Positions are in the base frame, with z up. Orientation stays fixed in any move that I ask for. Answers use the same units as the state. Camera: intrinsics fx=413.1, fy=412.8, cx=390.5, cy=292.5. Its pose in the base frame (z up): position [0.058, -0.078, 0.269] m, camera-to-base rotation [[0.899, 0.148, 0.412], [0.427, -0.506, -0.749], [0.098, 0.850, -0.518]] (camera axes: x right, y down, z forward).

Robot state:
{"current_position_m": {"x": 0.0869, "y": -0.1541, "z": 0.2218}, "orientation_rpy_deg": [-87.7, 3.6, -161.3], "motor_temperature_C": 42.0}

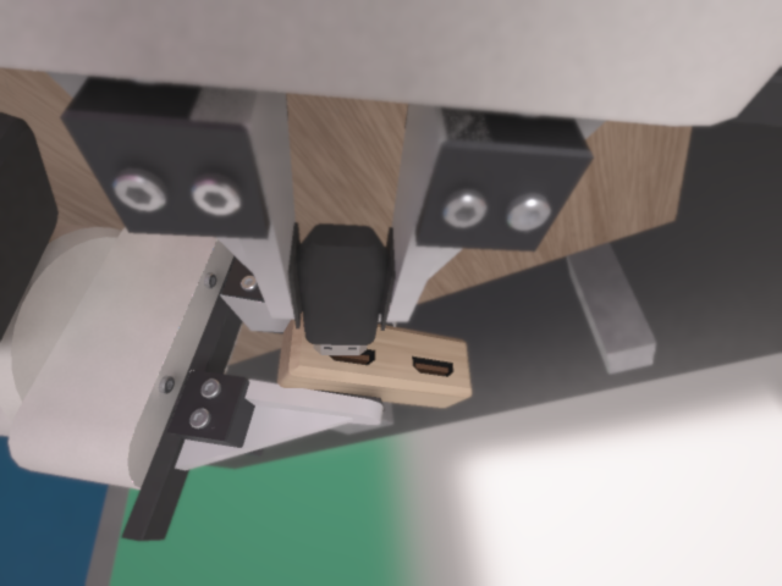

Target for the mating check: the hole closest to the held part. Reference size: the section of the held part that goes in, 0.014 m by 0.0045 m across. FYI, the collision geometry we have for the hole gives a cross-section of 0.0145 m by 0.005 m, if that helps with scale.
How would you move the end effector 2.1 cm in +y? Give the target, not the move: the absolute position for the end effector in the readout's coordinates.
{"x": 0.0869, "y": -0.1331, "z": 0.2218}

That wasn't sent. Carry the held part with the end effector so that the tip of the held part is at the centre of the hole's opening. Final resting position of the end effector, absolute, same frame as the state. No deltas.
{"x": 0.0913, "y": -0.1572, "z": 0.2220}

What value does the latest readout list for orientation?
[-87.7, 3.6, -161.3]
